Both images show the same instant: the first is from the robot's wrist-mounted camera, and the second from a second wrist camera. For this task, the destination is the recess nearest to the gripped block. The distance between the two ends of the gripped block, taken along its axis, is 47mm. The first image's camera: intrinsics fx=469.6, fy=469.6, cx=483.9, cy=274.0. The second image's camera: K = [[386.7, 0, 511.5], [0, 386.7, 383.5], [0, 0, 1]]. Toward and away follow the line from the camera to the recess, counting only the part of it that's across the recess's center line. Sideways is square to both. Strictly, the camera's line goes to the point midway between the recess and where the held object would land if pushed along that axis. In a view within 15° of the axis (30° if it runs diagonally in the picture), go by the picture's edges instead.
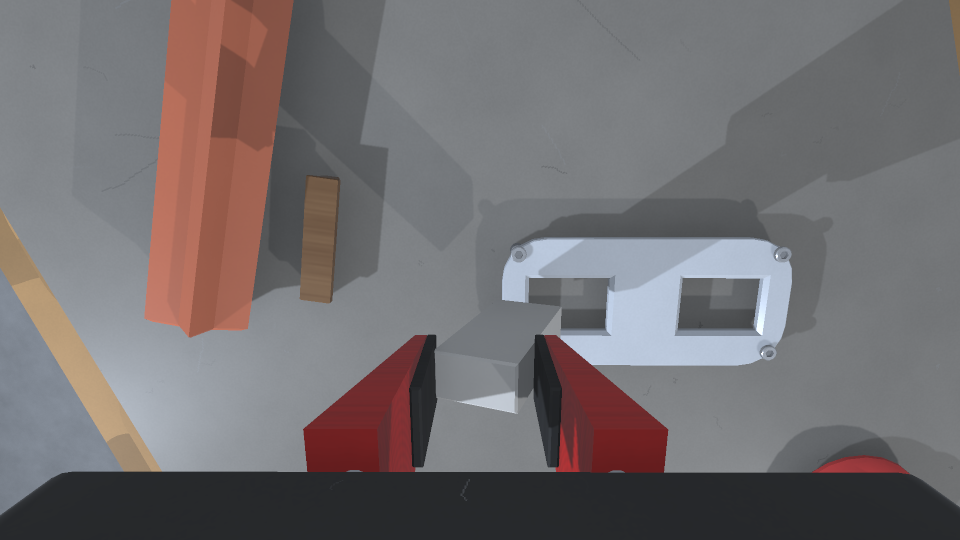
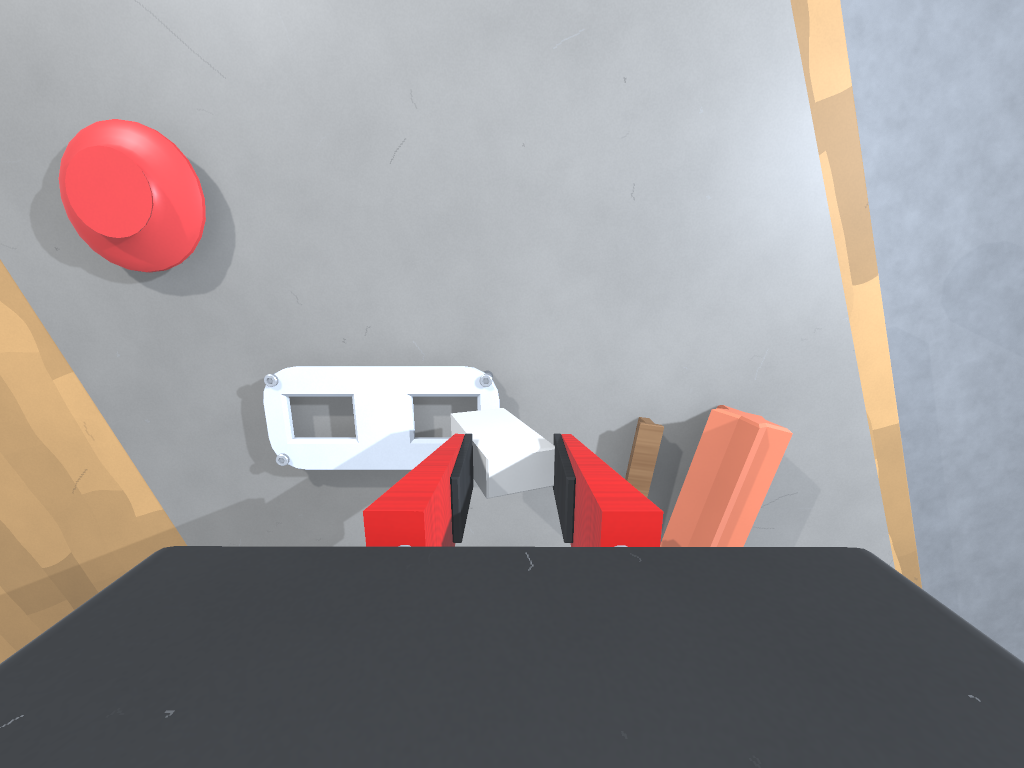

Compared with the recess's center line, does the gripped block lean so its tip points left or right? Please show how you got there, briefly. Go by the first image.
Tip at [528, 320]
30 mm back along its center line: [498, 355]
If it were straight, that would be at [538, 356]
The difference has a component of 37.0 px left
At about 3.65 px/mm, that's 37.0 / 3.65 = 10.1 mm
Its back end leans asin(10.1 / 30) = 20° that way, so its tip points right
So: Right
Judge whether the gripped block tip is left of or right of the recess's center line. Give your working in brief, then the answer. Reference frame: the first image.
Tip at [528, 320], recess at [569, 305]
Gap along the axis ≈ 12.4 mm
Pushed straight in, it lands at [525, 309]
Its miss has a component of 41.4 px left
Scale that way ≈ 2.81 px/mm
Offset = 41.4 / 2.81 = 14.7 mm
So: Left
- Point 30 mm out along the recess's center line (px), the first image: [586, 335]
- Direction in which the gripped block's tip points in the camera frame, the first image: [0.37, -0.23, 0.90]
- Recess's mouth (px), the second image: [444, 419]
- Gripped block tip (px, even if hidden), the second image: [477, 425]
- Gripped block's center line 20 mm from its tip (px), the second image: [493, 442]
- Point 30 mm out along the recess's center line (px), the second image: [430, 445]
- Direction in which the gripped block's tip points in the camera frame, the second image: [-0.36, -0.20, 0.91]
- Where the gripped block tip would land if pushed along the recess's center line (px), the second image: [480, 416]
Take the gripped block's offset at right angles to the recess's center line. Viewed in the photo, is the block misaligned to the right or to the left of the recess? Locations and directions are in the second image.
Right
